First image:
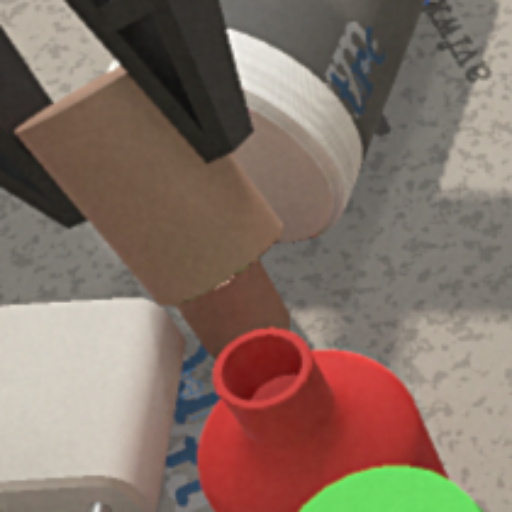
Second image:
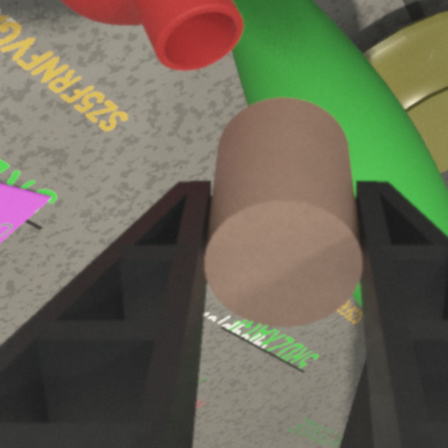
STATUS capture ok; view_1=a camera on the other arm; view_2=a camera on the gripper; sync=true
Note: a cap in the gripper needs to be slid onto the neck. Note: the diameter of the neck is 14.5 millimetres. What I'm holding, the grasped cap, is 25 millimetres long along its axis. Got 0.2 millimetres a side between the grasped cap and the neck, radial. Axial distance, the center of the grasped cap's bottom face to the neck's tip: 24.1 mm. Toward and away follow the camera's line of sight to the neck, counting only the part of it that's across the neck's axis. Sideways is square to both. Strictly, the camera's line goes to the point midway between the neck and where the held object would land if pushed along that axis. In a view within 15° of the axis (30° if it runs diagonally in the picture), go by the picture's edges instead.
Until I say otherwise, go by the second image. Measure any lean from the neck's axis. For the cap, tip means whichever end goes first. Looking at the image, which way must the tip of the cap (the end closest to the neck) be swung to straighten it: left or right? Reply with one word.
left
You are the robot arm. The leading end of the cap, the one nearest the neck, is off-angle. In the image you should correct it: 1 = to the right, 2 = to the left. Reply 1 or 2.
2
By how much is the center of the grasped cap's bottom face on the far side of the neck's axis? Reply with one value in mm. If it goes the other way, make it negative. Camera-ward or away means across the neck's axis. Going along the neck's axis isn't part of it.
1
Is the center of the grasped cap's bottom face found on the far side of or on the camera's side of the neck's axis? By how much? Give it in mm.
1 mm to the far side
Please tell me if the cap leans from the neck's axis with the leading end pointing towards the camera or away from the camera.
away
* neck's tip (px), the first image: (261,367)
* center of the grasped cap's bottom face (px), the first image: (222,264)
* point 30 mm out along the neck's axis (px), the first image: (177,235)
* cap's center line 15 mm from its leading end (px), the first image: (143,163)
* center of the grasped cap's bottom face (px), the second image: (283,154)
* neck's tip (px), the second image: (200,39)
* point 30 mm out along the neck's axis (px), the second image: (279,194)
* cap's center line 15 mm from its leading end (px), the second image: (283,216)
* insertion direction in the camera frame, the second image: [-0.40, -0.72, 0.56]
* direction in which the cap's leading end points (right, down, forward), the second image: [0.00, -0.45, 0.89]
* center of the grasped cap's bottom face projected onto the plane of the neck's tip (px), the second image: (220,34)
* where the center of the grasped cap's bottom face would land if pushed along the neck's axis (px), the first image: (284,367)
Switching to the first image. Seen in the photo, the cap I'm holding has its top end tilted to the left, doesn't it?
Yes
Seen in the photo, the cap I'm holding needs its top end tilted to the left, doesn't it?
No
